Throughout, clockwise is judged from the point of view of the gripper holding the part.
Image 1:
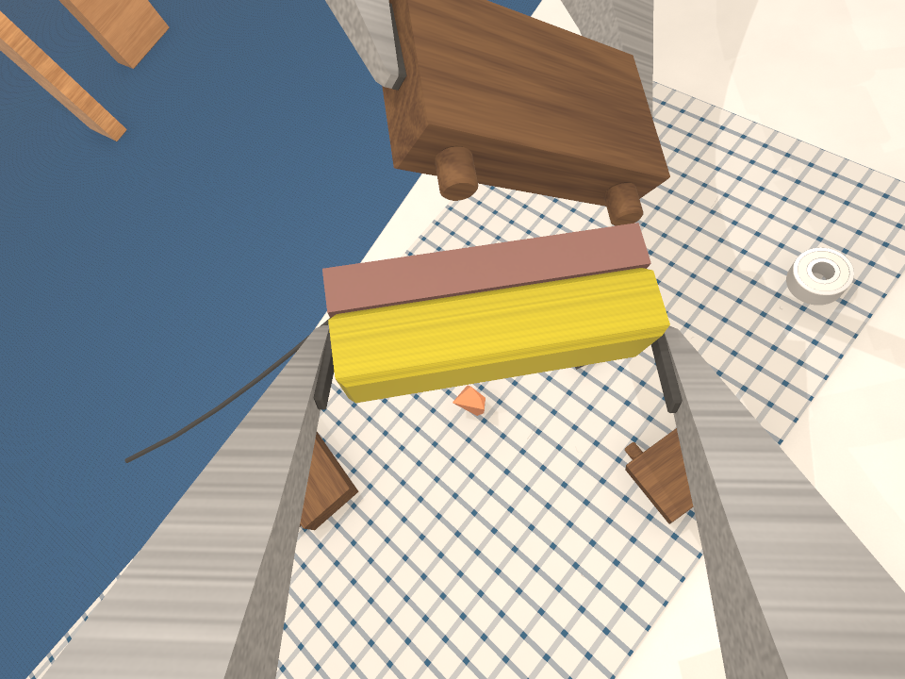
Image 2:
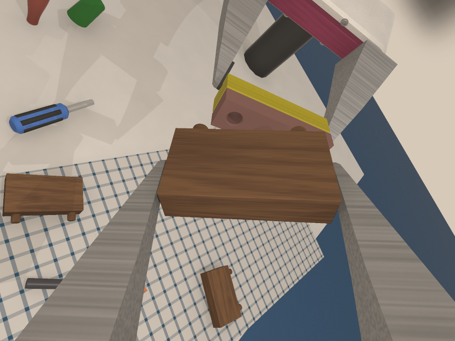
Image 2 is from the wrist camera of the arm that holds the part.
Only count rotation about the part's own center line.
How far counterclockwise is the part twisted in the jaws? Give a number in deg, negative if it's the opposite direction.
0
